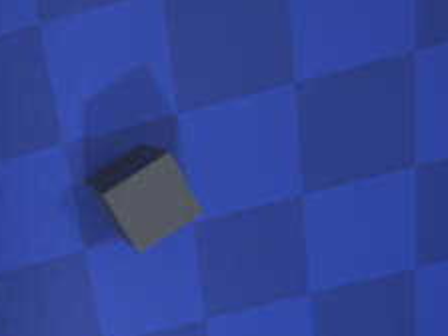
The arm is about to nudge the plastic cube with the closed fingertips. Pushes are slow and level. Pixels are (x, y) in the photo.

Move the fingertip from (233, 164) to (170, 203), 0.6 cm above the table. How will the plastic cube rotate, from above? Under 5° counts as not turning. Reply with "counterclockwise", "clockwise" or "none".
clockwise
